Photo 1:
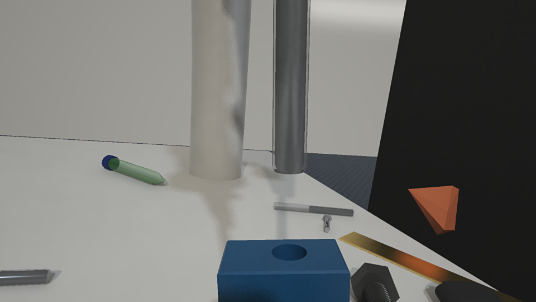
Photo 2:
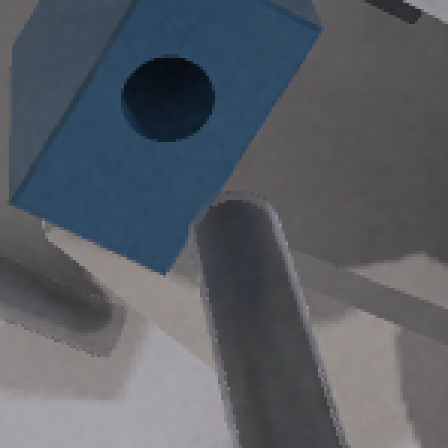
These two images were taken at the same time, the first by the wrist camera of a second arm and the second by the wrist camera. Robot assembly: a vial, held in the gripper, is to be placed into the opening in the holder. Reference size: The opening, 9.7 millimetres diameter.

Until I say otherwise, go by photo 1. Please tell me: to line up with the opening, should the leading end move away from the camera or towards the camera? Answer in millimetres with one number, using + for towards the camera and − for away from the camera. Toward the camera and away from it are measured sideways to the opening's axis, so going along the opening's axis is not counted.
-5.1
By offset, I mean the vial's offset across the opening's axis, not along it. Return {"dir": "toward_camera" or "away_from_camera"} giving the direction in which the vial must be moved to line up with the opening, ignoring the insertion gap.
{"dir": "away_from_camera"}
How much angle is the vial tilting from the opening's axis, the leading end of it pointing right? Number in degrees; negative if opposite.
-1
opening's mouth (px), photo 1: x=289, y=251
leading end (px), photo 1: x=289, y=170
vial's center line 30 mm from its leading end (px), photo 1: x=291, y=43
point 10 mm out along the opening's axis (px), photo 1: x=288, y=217
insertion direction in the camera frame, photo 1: [0.02, 0.98, 0.17]
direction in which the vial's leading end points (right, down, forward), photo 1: [0.00, 0.99, 0.17]
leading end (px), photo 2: x=233, y=227
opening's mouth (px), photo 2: x=168, y=99
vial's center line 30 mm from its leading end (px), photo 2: x=278, y=401
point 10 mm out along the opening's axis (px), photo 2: x=175, y=140
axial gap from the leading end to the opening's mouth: 24.0 mm
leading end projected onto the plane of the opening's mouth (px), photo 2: x=209, y=121
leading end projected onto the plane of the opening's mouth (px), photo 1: x=289, y=261
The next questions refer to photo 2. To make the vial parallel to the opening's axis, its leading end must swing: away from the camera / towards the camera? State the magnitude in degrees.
towards, 1°
